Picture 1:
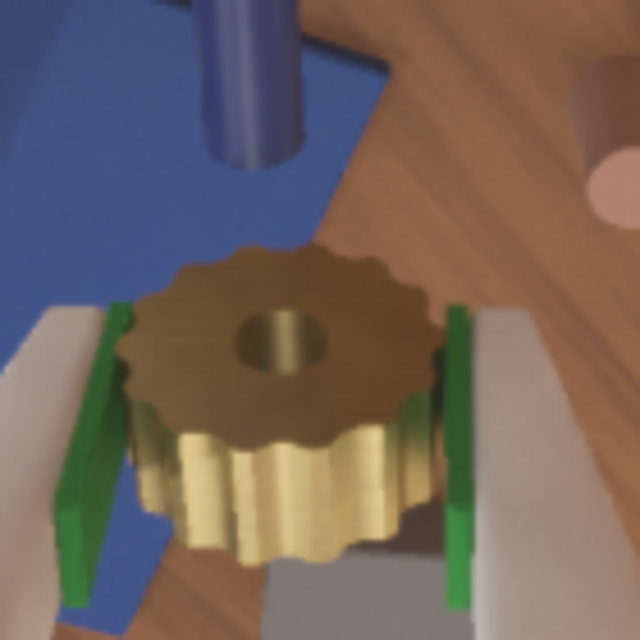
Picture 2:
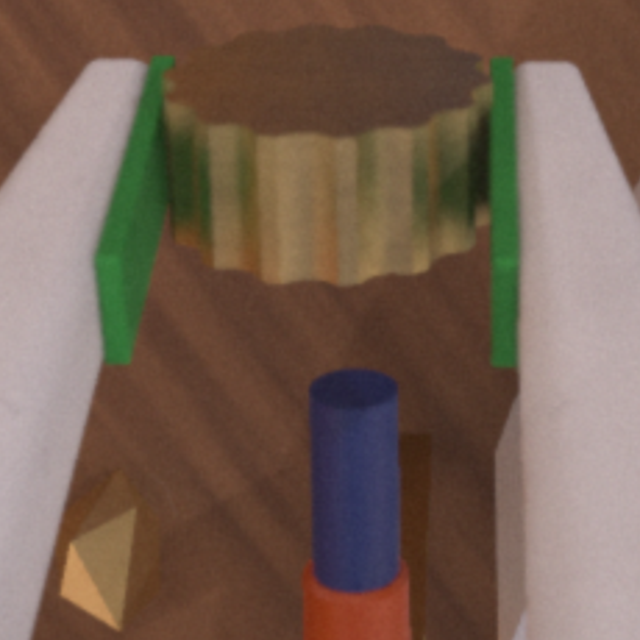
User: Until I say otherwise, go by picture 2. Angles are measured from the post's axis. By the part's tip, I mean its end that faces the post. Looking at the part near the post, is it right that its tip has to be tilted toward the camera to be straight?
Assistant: Yes
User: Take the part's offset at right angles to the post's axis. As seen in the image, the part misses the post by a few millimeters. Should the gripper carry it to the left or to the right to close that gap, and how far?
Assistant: To the right, 2 mm
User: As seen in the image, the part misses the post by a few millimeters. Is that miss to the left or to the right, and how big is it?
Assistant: To the left, 2 mm
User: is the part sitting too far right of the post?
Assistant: no
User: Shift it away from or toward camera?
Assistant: Away
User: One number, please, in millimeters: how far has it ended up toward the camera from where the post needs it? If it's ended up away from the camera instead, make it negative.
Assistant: +3 mm
